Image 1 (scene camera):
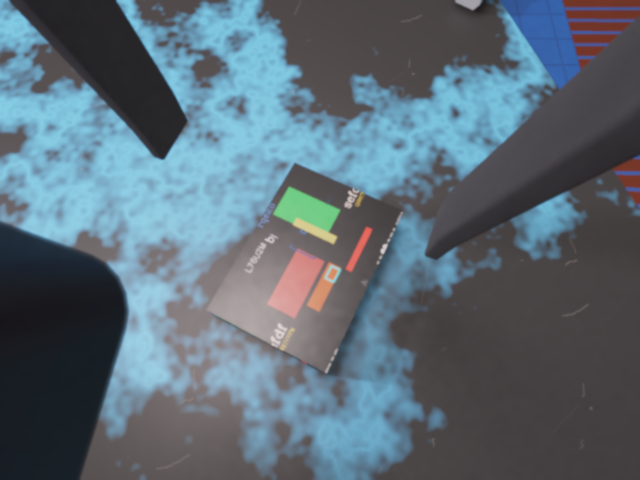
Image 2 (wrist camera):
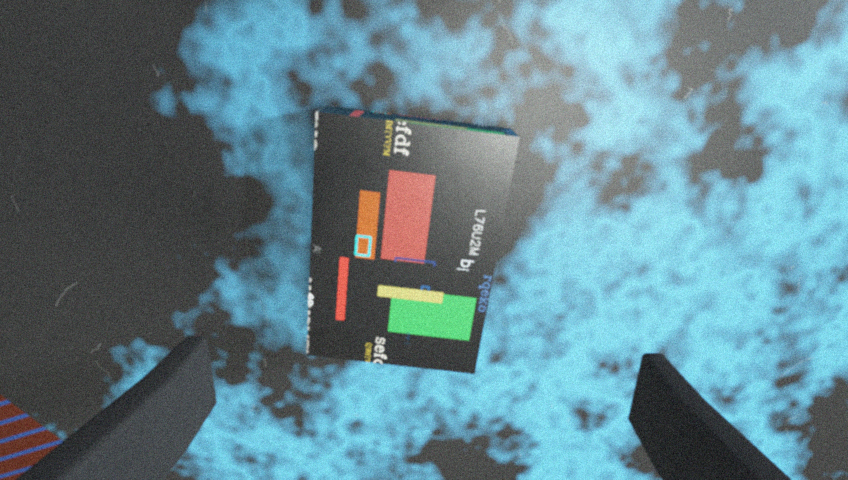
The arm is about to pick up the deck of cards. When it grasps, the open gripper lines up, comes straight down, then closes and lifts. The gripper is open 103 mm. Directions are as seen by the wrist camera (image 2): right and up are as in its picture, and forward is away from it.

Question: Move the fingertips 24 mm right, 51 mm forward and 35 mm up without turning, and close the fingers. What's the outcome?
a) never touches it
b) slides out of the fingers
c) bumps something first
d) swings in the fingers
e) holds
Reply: c

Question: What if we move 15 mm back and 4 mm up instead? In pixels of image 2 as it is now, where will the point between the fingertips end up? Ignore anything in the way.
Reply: (422, 380)

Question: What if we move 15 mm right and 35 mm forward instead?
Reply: (470, 348)
